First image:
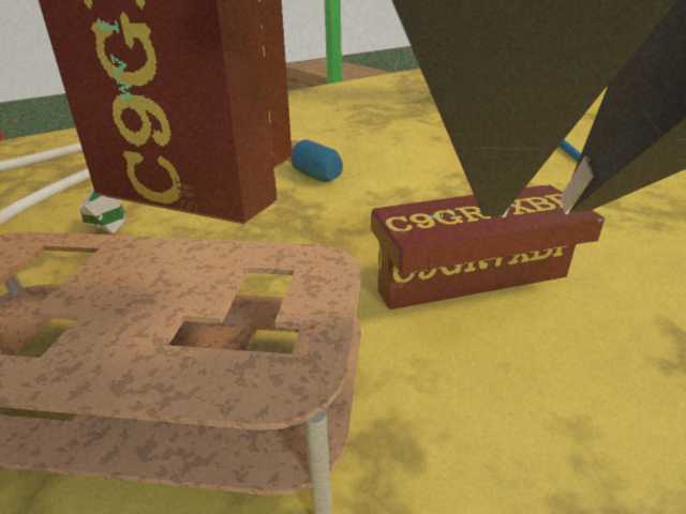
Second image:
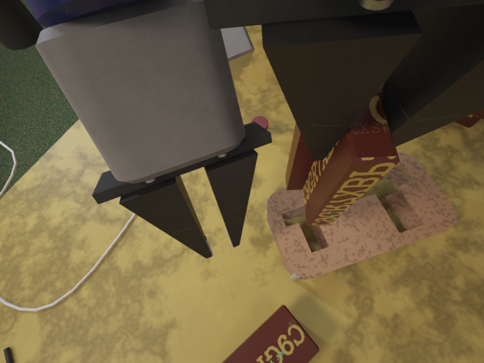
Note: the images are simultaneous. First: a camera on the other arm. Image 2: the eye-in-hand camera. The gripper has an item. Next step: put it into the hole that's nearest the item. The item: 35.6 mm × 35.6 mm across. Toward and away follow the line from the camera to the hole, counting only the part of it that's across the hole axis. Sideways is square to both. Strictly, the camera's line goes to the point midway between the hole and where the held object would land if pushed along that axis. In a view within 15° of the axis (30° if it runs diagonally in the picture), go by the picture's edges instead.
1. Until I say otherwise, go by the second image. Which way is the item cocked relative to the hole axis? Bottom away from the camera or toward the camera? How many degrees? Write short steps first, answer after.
Bottom at (314, 199)
50 mm back along its center line: (334, 165)
If it were straight, that would be at (333, 162)
The difference has a component of 2.3 px toward the camera
At about 1.81 px/mm, that's 2.3 / 1.81 = 1.3 mm
Its back end leans asin(1.3 / 50) = 1° that way, so its bottom points away from the camera
So: 1° away
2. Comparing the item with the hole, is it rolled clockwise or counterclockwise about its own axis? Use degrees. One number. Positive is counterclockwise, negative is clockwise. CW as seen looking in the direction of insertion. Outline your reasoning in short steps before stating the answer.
Across its bottom, its midline runs from (289, 200) to (339, 198)
Matched to the hole, that would run from (290, 207) to (337, 191)
So it's rolled about 17° clockwise
So: -17
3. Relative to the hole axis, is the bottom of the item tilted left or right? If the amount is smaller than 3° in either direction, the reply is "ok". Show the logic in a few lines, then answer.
Bottom at (314, 199)
50 mm back along its center line: (334, 165)
If it were straight, that would be at (333, 162)
The difference has a component of 2.9 px right
At about 2.19 px/mm, that's 2.9 / 2.19 = 1.3 mm
Its back end leans asin(1.3 / 50) = 1° that way, so its bottom points left
So: ok
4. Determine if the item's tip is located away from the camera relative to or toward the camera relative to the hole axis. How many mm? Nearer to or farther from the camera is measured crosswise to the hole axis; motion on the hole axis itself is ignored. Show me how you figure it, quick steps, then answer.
The second image: bottom at (314, 199), hole at (310, 227)
The first image: bottom at (223, 181), hole at (254, 304)
Let g be the gap along the axis, d the offset away from the second image's camera, and s the offset to the right in the second image
s ≈ -7.4 mm
In the second image it looks 16.8 mm out along the axis: 0.31 g + 0.95 d + 0.06 s = 16.8
In the first image it looks 27.5 mm out along the axis: 0.8 g - 0.18 d + 0.57 s = 27.5
Solving: g = 40.7 mm, d = 4.9 mm
So: 4.9 mm away
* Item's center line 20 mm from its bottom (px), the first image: (209, 83)
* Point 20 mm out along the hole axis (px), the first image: (245, 242)
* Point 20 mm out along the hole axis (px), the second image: (315, 220)
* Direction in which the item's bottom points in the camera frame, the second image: [0.08, 0.40, 0.91]
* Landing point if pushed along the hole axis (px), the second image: (305, 217)
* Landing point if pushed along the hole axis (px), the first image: (247, 325)
